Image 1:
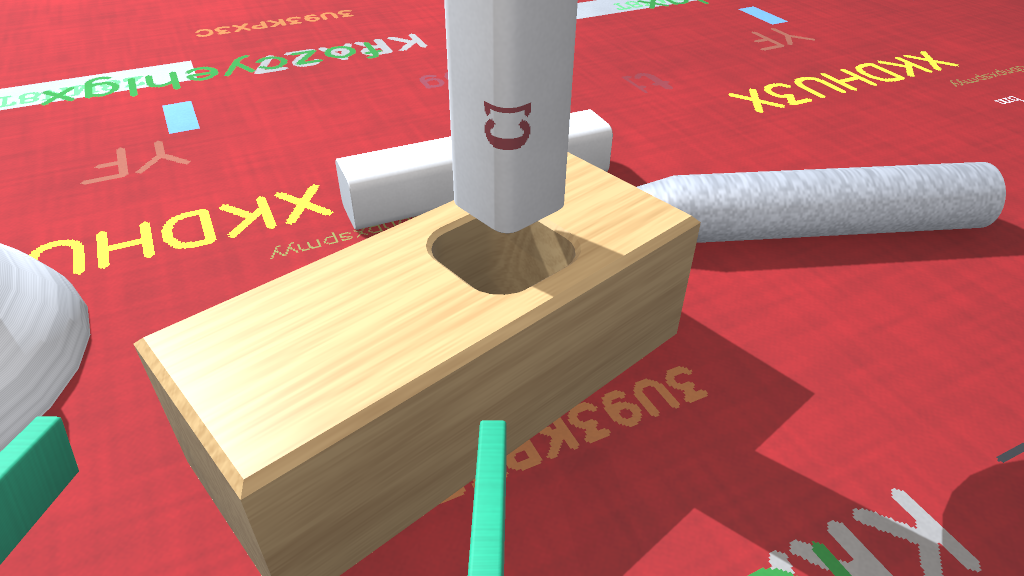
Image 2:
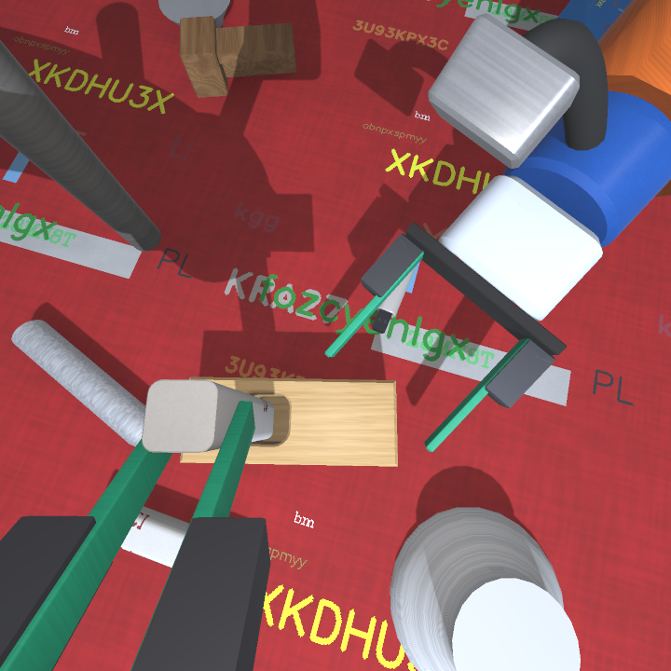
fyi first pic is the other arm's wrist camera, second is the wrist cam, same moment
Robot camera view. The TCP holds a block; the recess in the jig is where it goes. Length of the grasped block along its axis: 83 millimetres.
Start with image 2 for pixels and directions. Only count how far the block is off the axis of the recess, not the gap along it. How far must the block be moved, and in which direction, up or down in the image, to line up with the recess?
1 mm up
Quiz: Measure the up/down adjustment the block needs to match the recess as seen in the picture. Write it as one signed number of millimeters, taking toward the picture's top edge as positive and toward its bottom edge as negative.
+1 mm
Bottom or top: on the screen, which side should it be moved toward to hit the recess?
top
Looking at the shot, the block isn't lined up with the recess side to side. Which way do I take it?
Right
